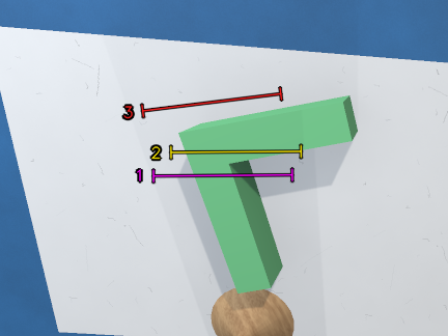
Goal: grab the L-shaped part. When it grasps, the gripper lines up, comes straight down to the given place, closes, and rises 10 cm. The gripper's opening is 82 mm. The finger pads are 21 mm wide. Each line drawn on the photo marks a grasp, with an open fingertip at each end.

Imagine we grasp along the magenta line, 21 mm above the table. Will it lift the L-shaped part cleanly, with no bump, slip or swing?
Yes
